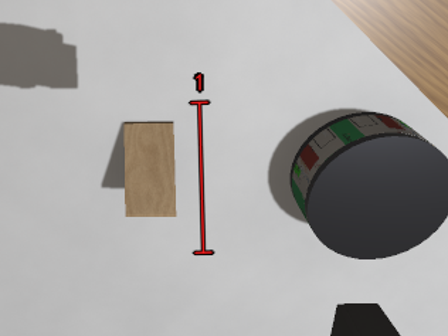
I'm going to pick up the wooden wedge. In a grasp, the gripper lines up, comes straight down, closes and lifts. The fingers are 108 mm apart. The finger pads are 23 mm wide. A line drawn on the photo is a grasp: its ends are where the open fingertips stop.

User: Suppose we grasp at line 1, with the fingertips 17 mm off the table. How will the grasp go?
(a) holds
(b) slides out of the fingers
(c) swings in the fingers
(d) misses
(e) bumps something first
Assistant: d
